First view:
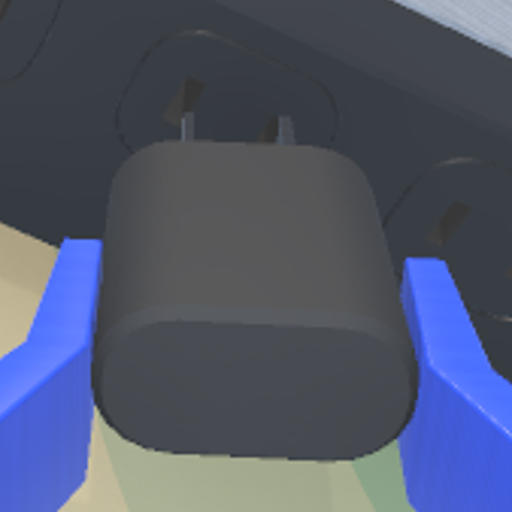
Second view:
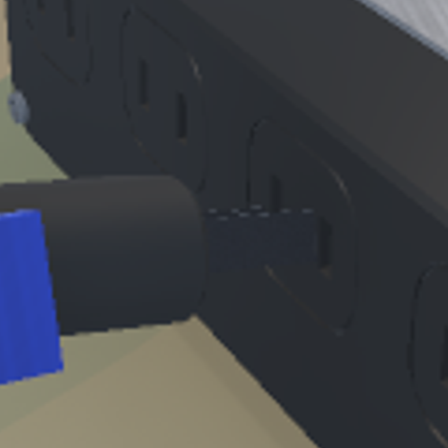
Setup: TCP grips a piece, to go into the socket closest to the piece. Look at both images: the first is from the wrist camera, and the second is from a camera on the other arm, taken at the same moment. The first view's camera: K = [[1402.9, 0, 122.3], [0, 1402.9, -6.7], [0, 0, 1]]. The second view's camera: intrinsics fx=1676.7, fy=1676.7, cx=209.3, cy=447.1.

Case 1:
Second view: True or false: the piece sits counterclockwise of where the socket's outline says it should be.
True.
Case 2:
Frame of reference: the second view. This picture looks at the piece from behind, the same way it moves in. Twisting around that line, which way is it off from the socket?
Counterclockwise.
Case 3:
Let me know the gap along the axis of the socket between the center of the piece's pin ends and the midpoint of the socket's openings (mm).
2.3
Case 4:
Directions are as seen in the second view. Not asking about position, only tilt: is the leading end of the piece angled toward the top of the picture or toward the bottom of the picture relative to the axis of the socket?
Down
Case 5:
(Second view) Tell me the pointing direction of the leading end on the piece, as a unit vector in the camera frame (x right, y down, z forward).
[0.89, -0.14, 0.43]
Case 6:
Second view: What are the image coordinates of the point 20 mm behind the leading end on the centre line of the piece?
[144, 247]
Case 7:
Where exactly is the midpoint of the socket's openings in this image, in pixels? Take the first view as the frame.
[226, 121]
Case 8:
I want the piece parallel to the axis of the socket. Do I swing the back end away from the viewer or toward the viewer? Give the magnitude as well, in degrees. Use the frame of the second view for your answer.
4 degrees away
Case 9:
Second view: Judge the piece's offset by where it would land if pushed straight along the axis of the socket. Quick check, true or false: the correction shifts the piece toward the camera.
False
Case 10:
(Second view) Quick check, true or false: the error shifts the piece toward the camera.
True
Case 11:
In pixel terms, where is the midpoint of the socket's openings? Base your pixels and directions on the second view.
[299, 225]
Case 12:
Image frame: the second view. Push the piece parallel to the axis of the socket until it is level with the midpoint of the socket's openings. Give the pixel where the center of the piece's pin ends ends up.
[305, 229]
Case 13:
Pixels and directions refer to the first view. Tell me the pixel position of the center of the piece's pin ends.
[235, 134]
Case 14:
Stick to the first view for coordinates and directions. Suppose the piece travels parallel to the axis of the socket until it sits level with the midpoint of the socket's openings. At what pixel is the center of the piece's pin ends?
[235, 125]
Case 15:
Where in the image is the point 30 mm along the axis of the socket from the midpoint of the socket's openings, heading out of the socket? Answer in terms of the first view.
[217, 266]
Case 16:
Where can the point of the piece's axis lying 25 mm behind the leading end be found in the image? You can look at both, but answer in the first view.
[242, 229]
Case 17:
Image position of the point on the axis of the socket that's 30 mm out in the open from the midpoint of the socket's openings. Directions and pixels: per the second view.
[81, 282]
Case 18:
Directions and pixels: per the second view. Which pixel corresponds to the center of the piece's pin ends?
[289, 233]
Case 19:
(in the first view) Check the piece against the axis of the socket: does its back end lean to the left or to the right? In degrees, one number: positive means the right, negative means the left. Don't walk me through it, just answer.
3
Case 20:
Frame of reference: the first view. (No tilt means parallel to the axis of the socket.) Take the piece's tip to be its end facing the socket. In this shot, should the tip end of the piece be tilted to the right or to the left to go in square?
It should be tilted to the right.
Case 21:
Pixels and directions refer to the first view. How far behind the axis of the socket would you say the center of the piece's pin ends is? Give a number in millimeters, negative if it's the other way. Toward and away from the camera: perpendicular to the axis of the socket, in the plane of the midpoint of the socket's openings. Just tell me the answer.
0.5
